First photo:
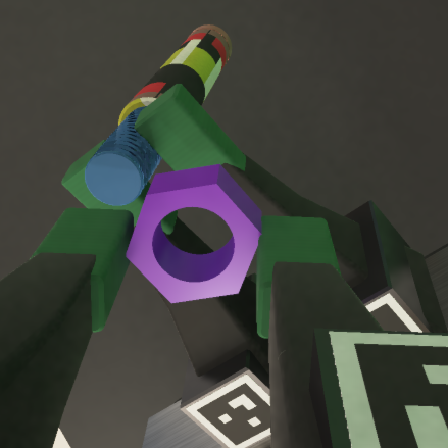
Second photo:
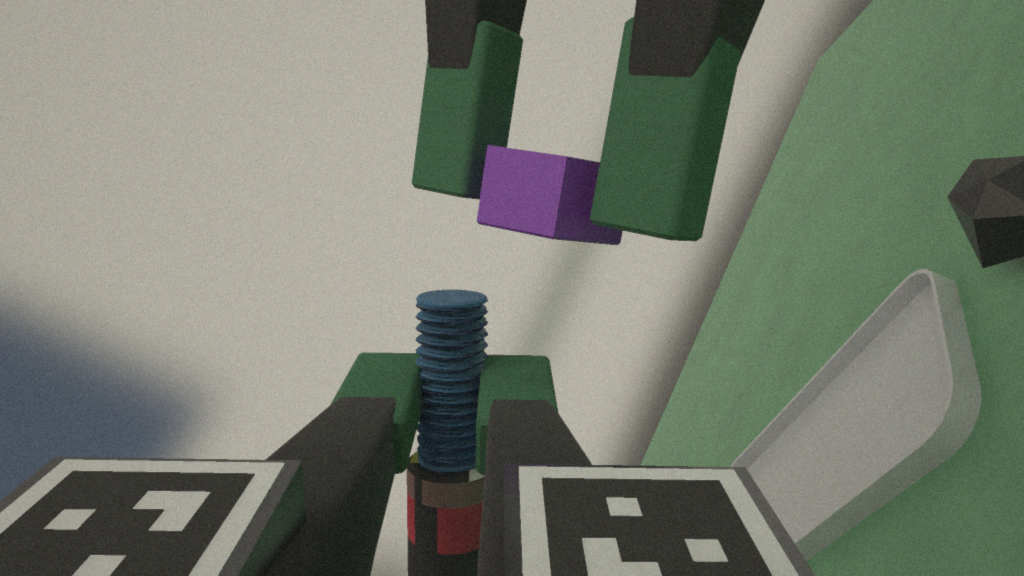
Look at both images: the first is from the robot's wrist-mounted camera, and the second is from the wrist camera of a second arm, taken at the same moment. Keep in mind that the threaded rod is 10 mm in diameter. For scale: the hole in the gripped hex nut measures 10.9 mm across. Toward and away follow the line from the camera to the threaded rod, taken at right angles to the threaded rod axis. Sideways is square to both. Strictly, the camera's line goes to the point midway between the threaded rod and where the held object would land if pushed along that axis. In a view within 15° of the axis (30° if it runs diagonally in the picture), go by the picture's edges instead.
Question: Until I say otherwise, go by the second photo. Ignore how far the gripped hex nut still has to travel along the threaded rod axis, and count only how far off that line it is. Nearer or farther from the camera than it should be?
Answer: nearer

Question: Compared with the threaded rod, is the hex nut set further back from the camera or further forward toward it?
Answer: Further forward

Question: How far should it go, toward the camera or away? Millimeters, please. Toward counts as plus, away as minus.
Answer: -10.7 mm

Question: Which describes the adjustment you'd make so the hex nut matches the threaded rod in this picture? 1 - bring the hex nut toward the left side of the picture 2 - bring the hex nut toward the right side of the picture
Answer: 1

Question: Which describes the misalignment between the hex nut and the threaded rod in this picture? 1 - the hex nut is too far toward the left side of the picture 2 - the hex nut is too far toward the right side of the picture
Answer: 2

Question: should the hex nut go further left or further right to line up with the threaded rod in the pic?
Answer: further left

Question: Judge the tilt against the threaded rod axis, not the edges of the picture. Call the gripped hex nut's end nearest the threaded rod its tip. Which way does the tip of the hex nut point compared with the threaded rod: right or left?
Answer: Left

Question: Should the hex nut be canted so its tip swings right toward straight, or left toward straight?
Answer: Right
